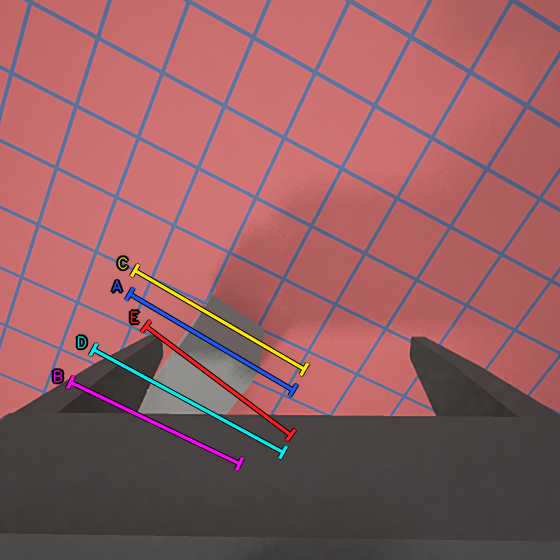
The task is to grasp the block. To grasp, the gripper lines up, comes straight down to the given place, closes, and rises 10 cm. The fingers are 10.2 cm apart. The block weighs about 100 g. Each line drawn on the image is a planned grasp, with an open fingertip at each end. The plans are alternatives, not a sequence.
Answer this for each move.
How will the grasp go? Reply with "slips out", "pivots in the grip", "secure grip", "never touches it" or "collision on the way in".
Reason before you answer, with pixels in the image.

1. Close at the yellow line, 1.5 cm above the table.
Open fingertips: (134, 270) and (304, 369)
Way in: clear.
The fingers overlap it by 3.4 cm from their tips.
Width at the pads: 3.5 cm
Once gripped, the pads press on it head-on.
Weight: about 100 g
Center of mass: (197, 377), 3.2 cm horizontally from the middle of where it's gripped
The pads can hold that.
Answer: secure grip

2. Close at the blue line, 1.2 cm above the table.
Open fingertips: (129, 294) and (293, 390)
Way in: clear.
The fingers overlap it by 3.6 cm from their tips.
Width at the pads: 3.4 cm
Once gripped, the pads press on it head-on.
Weight: about 100 g
Center of mass: (197, 377), 1.5 cm horizontally from the middle of where it's gripped
The pads can hold that.
Answer: secure grip
